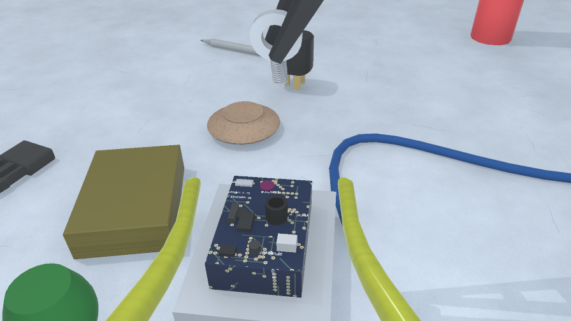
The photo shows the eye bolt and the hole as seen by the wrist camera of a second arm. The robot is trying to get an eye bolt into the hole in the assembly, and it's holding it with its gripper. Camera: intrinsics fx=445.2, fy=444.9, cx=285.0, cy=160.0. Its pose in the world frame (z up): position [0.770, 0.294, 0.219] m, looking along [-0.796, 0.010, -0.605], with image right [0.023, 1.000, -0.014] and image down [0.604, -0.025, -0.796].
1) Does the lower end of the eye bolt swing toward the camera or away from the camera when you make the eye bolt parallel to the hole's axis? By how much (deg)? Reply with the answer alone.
Toward, 6°

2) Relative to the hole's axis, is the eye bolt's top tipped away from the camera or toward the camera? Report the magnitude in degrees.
Toward, 6°

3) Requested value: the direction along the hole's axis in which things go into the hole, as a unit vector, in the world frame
[0.00, 0.00, -1.00]

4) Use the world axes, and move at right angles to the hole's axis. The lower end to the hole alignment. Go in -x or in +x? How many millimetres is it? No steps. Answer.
+x, 2.9 mm

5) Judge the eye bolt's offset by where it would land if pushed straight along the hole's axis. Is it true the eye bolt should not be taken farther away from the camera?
Yes

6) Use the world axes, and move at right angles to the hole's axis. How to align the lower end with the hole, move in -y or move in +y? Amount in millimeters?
-y, 3.1 mm

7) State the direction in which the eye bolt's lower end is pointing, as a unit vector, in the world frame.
[-0.10, 0.06, -0.99]
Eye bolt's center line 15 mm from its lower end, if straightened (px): (279, 43)

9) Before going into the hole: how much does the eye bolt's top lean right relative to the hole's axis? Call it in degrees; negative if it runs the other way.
-3

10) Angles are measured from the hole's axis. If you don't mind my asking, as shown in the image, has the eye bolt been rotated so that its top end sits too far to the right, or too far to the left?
Its top end sits 3° too far to the left.
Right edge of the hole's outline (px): (283, 201)
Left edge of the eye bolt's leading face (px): (272, 81)
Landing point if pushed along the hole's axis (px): (282, 197)
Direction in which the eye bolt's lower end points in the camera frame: [0.07, 0.73, 0.68]
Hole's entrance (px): (276, 202)
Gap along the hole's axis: 59.9 mm
